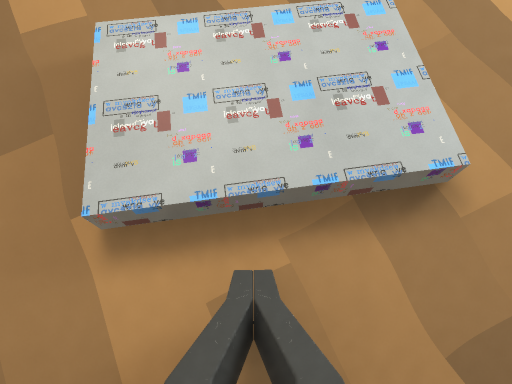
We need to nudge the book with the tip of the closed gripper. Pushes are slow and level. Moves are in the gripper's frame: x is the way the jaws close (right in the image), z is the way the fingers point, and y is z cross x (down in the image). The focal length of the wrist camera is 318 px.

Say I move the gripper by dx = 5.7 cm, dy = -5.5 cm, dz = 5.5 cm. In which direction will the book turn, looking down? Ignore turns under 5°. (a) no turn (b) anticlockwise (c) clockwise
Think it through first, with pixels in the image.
The push goes from [253, 289] to [358, 137].
In the image, it goes mostly up.
The center of mass is at [262, 98].
The push's line passes right of the center of mass.
Pushing up, right of the center of mass, turns it counterclockwise.
Answer: b

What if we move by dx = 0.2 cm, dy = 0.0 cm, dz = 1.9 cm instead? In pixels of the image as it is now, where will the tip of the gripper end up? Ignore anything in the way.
[256, 264]

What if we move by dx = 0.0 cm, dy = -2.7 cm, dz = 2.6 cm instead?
[252, 209]

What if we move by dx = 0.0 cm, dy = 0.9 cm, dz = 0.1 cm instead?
[252, 305]

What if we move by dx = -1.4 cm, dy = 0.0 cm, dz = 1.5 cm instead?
[223, 270]
